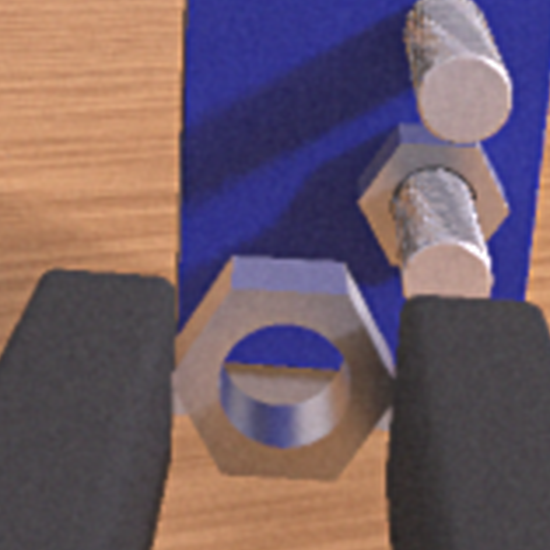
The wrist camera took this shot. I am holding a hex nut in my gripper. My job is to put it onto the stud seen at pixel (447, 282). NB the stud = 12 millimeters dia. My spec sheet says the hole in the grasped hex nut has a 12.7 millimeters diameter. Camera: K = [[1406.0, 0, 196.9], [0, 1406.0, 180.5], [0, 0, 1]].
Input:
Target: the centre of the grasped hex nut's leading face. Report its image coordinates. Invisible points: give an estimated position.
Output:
(282, 347)
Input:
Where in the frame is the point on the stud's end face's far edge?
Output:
(448, 322)
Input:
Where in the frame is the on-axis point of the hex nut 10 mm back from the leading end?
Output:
(284, 385)
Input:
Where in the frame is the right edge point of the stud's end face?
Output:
(492, 280)
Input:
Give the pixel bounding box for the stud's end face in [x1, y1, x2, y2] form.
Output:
[402, 241, 492, 322]
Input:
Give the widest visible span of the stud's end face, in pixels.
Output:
90
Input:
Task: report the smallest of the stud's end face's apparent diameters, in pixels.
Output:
81
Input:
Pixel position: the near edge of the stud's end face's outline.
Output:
(445, 240)
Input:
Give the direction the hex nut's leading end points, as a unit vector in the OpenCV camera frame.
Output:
[0.04, -0.25, 0.97]
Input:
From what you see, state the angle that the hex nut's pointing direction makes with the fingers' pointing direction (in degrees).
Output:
5
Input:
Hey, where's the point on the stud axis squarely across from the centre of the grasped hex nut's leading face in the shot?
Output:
(473, 432)
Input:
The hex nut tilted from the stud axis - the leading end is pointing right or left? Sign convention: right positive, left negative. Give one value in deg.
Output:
-4
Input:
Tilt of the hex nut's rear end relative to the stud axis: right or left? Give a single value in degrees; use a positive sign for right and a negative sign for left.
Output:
+4
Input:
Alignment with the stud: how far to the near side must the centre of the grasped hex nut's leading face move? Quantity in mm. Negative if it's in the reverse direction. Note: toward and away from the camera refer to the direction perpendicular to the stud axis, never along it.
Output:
-10
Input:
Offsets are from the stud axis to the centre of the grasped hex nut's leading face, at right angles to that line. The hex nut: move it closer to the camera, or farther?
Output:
Farther
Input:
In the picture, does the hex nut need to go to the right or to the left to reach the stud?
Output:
It needs to go to the right.
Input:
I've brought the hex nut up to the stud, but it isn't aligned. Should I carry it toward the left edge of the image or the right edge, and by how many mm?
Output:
The right edge, 19 mm
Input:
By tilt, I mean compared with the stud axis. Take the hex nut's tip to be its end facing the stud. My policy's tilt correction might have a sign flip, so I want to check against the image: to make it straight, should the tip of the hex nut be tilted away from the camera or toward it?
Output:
The tip should be tilted toward the camera.
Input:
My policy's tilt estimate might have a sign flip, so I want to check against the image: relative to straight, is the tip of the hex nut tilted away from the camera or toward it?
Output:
The tip is tilted away from the camera.
